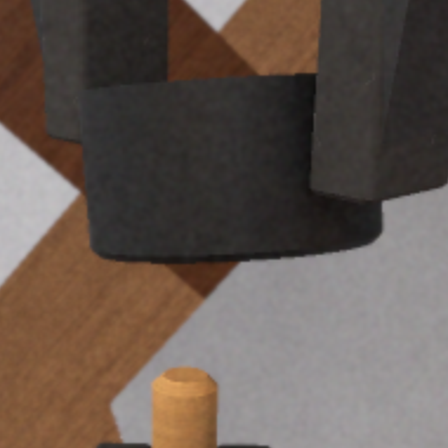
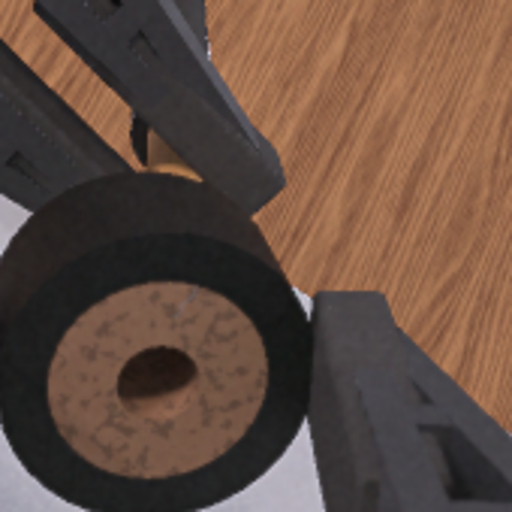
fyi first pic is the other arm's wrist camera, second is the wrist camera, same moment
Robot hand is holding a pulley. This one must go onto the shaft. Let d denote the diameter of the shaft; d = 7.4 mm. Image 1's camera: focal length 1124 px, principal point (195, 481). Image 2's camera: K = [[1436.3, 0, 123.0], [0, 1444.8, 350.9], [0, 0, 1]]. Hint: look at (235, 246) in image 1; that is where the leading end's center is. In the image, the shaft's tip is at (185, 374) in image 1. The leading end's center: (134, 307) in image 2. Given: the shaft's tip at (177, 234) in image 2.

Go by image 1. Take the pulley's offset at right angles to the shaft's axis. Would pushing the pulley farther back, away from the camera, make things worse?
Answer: No
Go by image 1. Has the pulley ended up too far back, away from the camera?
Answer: No
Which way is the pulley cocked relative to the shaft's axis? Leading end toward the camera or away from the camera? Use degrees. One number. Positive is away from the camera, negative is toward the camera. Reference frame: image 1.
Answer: -9
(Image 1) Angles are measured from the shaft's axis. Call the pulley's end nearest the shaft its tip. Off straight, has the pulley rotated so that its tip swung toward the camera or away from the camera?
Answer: Toward the camera
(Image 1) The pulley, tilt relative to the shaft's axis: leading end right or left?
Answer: right
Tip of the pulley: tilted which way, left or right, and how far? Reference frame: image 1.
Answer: 4° to the right
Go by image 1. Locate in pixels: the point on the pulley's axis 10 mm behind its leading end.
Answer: (231, 146)
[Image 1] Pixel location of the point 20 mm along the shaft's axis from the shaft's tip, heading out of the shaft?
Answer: (188, 191)
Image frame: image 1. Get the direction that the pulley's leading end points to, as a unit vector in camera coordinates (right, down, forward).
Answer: [0.06, 0.95, 0.30]
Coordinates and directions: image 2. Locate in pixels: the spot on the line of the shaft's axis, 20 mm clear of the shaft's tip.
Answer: (178, 304)
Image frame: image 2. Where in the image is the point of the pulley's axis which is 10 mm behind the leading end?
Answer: (148, 353)
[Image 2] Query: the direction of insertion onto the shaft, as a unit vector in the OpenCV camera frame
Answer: [0.03, -0.42, 0.91]
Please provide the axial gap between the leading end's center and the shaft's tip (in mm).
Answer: 14.7
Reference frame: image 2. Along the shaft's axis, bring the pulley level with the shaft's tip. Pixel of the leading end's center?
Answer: (136, 255)
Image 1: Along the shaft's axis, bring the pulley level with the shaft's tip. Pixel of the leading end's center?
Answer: (231, 379)
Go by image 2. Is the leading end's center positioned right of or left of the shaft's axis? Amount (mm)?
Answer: 4.5 mm left
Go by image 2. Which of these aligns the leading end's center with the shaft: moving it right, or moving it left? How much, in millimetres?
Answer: 4.5 mm right
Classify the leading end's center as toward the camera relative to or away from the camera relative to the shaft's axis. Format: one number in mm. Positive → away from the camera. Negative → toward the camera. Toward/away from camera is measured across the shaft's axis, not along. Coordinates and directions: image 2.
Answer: 2.6
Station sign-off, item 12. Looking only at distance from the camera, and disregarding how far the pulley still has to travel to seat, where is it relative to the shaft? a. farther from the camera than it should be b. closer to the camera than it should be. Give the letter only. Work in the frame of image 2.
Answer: a
